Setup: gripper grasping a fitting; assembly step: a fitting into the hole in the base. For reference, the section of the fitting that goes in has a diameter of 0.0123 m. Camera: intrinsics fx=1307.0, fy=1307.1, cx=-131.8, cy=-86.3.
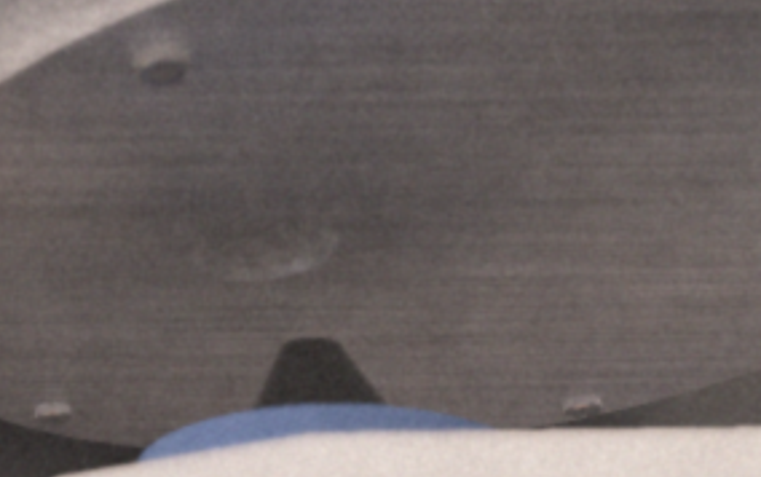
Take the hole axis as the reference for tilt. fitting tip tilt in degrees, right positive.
5
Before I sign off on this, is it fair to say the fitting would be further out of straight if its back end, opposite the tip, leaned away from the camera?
No
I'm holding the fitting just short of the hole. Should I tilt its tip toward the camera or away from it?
Toward the camera.
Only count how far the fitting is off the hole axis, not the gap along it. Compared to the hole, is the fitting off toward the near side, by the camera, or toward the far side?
Toward the near side, 5.0 mm.
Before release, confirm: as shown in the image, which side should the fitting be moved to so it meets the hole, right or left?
Left
